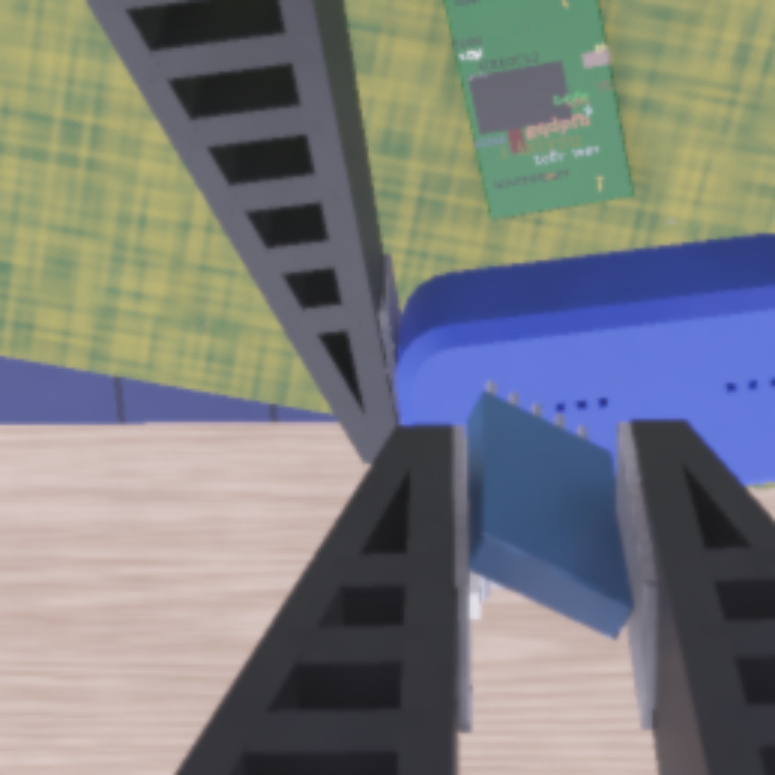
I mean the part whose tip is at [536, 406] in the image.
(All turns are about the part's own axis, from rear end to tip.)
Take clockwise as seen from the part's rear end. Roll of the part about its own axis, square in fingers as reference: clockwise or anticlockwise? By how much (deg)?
Clockwise, 28°
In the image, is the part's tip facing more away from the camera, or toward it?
Away
